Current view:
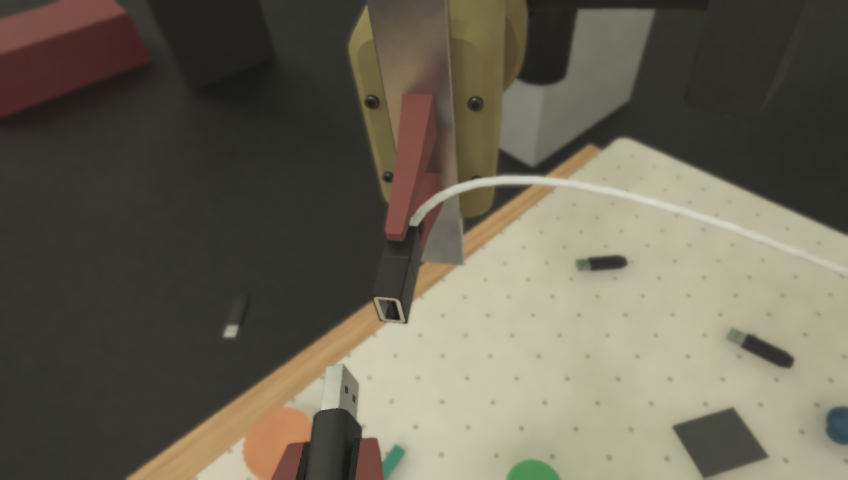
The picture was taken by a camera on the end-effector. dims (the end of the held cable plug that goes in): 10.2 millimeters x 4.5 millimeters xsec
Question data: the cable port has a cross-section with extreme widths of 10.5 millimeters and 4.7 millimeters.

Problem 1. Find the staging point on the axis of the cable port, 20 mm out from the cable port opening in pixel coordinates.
(372, 382)
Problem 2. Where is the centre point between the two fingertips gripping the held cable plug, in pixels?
(335, 445)
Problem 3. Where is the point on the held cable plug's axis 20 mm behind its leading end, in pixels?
(334, 461)
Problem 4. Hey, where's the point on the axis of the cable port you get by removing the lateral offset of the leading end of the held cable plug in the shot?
(372, 381)
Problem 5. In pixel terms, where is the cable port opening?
(389, 310)
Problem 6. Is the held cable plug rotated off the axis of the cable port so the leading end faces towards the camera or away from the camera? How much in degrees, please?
away, 9.3°
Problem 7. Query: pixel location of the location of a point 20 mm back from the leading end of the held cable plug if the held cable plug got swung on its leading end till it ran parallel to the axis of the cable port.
(317, 463)
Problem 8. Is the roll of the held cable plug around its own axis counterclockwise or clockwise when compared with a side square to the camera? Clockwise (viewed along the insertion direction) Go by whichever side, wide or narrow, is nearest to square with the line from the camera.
counterclockwise
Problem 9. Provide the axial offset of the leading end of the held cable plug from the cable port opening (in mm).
19.7 mm
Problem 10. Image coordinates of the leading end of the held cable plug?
(343, 374)
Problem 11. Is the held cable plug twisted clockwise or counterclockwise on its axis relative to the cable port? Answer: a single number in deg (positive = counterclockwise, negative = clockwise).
10.3
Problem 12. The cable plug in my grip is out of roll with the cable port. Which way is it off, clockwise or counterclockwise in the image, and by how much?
Counterclockwise, by 10.3°.
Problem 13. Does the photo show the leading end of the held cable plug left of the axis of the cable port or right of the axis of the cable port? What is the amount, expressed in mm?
left, 7.2 mm
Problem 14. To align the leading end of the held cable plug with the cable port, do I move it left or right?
right
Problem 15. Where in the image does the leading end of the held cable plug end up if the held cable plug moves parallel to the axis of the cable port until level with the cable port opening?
(363, 303)
